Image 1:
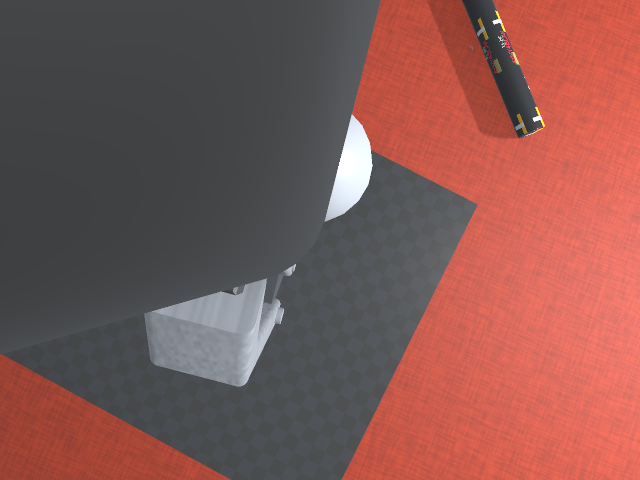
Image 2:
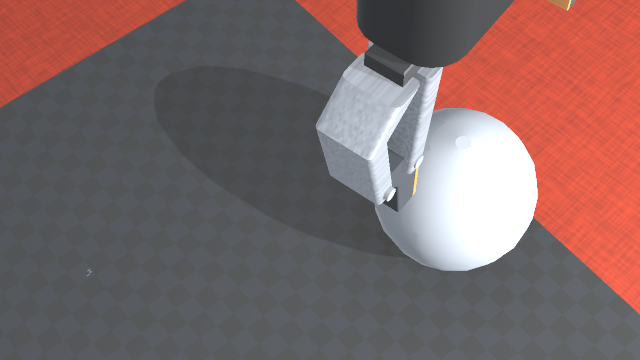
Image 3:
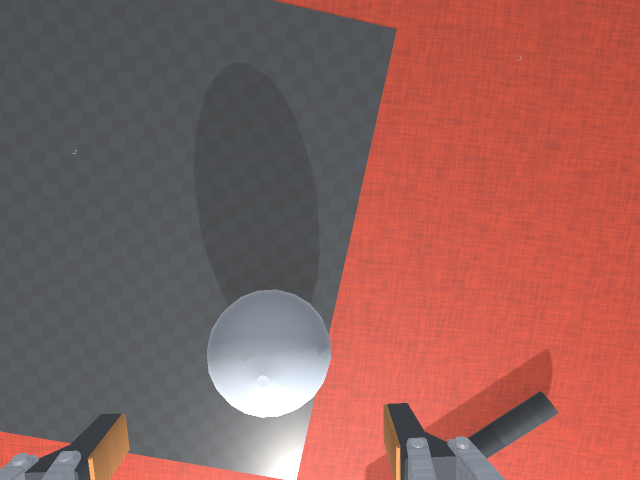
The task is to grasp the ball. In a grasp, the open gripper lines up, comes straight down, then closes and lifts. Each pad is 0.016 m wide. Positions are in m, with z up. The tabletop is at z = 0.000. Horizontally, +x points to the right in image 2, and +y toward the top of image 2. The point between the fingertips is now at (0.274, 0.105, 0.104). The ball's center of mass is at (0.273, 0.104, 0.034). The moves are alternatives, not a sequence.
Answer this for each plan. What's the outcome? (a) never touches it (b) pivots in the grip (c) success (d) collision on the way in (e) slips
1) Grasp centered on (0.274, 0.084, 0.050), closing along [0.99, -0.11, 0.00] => e
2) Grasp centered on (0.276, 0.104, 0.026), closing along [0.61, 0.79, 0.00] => c
